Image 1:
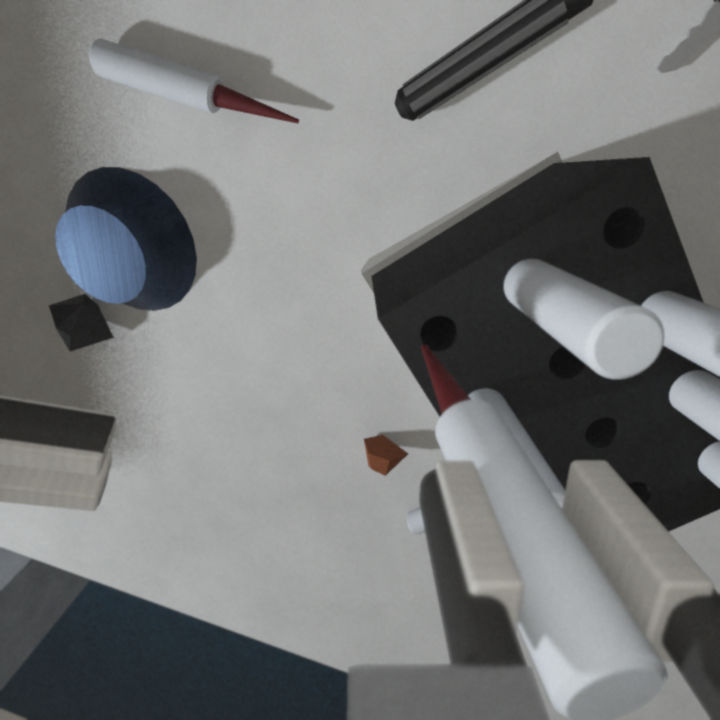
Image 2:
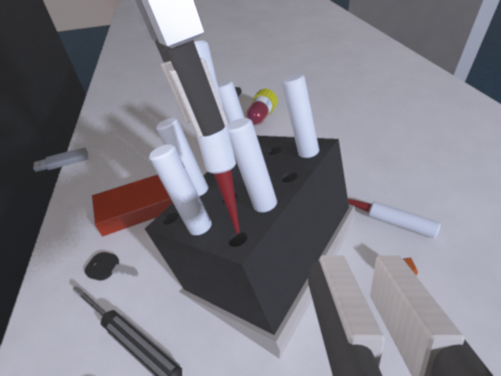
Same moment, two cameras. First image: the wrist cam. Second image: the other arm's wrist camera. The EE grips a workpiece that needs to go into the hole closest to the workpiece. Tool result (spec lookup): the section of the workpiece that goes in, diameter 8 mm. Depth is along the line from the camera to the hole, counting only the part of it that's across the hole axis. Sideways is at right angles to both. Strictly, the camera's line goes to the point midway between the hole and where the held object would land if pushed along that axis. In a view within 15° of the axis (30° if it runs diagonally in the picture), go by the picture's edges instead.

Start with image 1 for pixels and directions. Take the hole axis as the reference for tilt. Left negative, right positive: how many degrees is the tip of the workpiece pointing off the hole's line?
-3°

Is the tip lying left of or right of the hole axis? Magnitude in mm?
left, 5 mm

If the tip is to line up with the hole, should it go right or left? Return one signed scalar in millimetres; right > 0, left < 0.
5

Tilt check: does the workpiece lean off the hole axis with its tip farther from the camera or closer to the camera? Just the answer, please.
closer

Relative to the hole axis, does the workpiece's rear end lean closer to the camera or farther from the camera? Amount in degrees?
farther, 11 degrees
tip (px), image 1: [424, 347]
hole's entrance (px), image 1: [439, 333]
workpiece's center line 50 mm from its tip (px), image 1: [498, 484]
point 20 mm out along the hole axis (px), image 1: [452, 359]
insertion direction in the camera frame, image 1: [0.00, -0.36, 0.93]
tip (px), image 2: [237, 232]
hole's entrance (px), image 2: [237, 239]
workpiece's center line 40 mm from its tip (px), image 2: [217, 152]
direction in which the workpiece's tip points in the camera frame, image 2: [0.20, 0.89, 0.40]
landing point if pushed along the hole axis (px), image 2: [243, 244]
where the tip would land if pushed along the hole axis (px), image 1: [420, 337]
